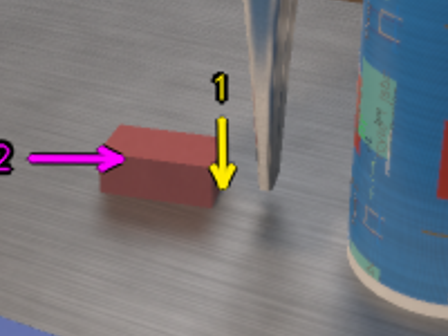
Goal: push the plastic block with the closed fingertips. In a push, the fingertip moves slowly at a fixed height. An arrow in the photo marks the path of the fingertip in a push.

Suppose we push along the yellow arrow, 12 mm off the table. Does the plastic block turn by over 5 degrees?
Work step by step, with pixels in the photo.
The push goes from (221, 120) to (223, 185).
In the photo, it goes mostly down.
The center of mass is at (164, 165). Projected to the push's height, it's at (164, 156).
The push's line passes right of the center of mass.
Pushing down, right of the center of mass, turns it clockwise.
Answer: Yes.
